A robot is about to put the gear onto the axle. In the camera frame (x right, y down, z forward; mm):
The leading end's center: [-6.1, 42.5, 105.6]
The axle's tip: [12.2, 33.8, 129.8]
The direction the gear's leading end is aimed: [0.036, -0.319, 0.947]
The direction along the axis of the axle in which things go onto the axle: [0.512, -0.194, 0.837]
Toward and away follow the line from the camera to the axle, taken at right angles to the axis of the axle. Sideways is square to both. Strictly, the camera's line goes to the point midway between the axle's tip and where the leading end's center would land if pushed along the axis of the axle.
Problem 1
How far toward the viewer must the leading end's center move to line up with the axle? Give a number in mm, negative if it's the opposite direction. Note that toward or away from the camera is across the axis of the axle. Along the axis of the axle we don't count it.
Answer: 4.0

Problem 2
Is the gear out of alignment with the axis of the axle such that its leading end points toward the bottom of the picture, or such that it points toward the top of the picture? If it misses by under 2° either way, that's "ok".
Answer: Up

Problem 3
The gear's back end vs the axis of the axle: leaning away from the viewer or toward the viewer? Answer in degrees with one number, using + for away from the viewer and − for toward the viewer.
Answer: -14.5
